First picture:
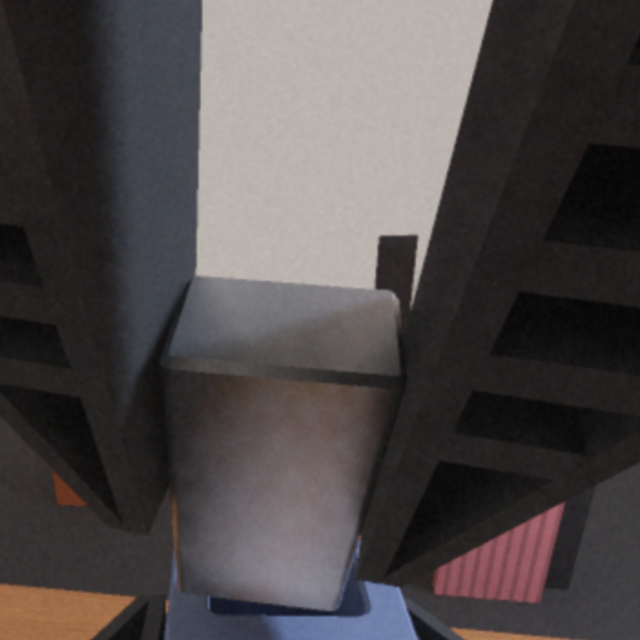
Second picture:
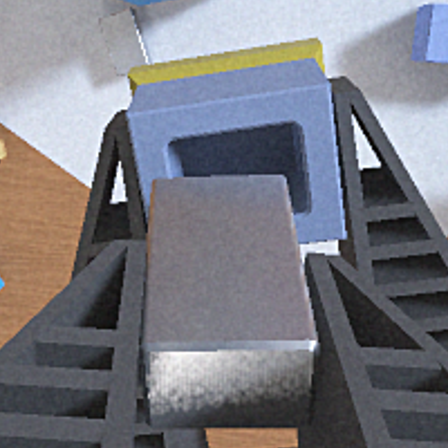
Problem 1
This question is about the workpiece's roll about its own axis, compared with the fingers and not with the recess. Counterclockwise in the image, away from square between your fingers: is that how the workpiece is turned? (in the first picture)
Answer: Yes
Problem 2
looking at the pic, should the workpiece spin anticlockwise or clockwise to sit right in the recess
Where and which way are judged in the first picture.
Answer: anticlockwise
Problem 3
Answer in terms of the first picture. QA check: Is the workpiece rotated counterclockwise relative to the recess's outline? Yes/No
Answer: No
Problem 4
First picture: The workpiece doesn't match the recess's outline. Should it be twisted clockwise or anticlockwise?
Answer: anticlockwise
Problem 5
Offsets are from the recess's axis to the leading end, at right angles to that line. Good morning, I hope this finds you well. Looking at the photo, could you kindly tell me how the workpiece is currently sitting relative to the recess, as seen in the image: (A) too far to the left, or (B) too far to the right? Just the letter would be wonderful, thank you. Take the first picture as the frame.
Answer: A
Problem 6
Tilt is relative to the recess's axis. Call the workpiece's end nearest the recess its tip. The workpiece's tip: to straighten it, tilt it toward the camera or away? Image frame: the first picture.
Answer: Toward, by 13°.
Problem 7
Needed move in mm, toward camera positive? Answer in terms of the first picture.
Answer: -2.9 mm
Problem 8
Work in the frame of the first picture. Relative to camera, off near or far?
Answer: Near
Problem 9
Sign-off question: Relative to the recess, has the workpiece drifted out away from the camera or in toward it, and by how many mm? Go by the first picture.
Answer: In toward the camera, 2.9 mm
